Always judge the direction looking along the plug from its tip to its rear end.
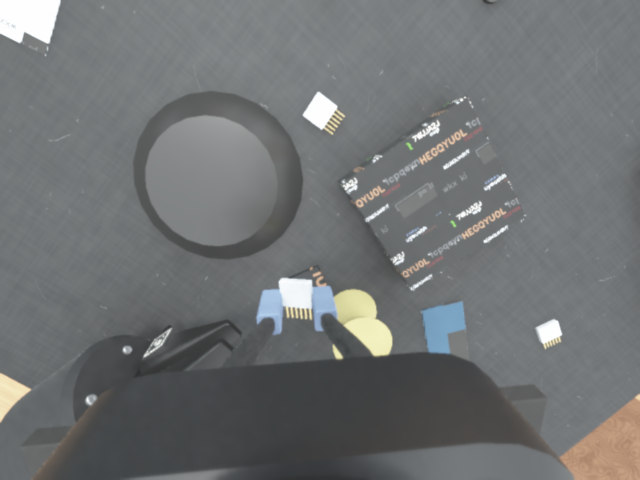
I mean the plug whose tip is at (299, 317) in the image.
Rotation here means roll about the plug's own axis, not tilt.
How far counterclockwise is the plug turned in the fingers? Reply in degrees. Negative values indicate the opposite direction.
21
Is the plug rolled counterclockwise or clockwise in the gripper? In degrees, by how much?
21° counterclockwise
